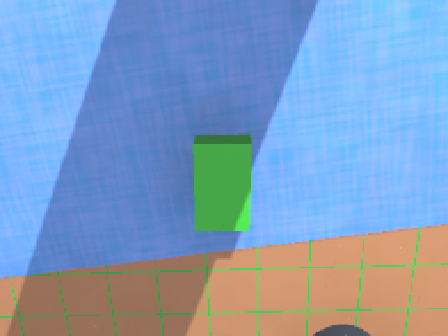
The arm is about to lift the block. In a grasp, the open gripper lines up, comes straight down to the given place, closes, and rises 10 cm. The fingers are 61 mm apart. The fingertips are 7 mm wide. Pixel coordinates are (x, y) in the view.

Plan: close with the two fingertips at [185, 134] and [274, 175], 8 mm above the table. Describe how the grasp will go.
It's held firmly, and lifts cleanly.
